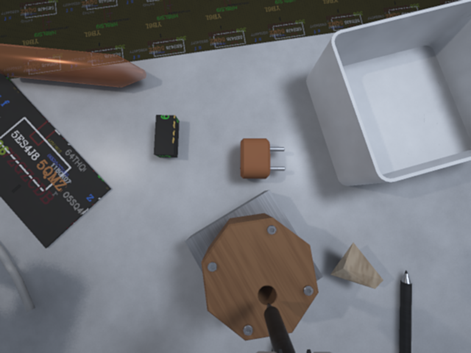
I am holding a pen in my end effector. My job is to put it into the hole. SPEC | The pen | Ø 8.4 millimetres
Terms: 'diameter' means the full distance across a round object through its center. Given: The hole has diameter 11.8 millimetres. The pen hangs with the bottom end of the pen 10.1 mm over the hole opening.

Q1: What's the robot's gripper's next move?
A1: It's lined up and straight, so slide it straight in.
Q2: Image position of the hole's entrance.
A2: (267, 295)
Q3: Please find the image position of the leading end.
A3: (268, 303)
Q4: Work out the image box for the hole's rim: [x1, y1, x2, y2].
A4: [257, 285, 276, 305]
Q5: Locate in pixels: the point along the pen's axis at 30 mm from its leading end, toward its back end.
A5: (281, 342)
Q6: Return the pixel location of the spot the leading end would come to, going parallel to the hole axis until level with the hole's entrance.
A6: (265, 294)
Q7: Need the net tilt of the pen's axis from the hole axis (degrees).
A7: 0 deg
